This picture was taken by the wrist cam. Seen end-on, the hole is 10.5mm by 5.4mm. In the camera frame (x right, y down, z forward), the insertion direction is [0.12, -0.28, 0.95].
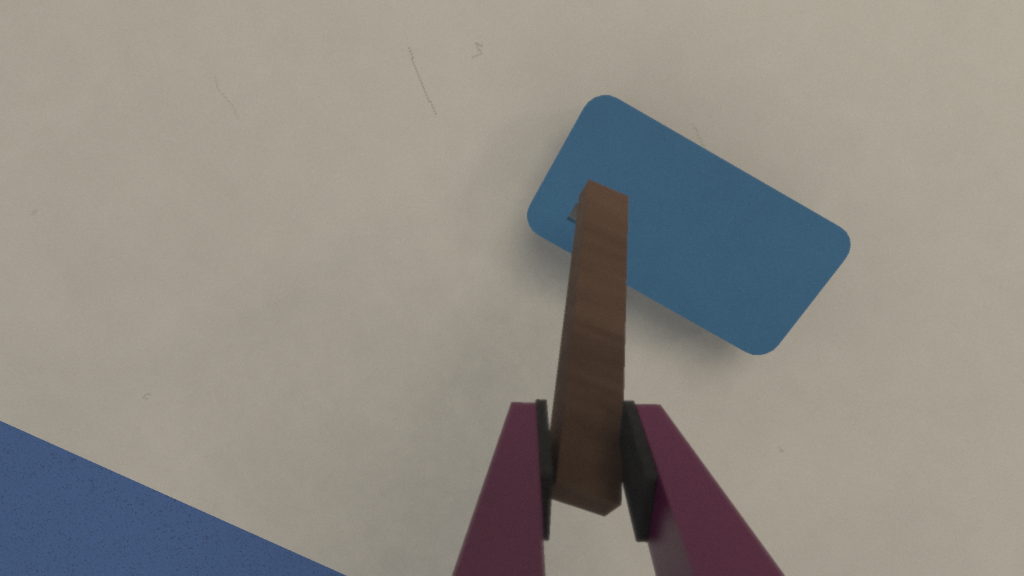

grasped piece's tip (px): [603, 195]
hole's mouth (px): [587, 220]
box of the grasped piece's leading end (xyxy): [579, 179, 628, 211]
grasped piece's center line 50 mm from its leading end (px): [591, 366]
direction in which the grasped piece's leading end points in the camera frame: [0.16, -0.70, 0.69]
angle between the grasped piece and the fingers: 22.8 deg
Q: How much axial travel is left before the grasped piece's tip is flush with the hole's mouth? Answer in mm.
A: Can't tell exactly from nearly end-on: probably 19 to 37 mm. A look from the side would settle it.
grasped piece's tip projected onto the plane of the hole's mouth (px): [600, 182]
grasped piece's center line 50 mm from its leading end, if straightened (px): [615, 239]
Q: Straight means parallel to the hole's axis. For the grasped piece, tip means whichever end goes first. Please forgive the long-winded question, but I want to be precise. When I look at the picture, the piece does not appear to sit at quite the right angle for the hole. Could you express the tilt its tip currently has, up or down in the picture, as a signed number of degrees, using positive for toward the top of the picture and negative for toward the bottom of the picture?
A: +28.2°
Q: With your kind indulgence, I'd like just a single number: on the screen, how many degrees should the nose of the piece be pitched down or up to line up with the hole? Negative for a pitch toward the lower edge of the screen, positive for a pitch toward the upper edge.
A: -28.2°
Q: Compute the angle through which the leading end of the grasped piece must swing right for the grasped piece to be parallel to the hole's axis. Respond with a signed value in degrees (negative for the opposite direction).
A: -3.0
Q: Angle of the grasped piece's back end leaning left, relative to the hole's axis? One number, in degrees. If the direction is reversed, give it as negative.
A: 3.0
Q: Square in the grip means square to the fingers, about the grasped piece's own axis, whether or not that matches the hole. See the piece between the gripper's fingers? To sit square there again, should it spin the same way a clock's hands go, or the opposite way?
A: It should spin the opposite way to a clock's hands, by 20.9°.
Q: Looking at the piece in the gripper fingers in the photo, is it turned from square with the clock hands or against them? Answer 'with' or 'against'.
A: with
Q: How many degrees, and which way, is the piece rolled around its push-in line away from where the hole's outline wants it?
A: 3.1° counterclockwise.
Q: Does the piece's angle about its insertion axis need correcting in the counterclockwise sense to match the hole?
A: No.
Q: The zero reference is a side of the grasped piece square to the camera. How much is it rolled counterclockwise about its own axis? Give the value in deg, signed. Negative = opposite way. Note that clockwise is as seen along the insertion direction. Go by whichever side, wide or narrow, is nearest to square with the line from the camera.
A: -24.4
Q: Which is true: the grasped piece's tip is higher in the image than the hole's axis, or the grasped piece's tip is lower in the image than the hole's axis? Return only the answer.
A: higher
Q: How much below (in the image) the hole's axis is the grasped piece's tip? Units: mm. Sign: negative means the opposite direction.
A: -10.7
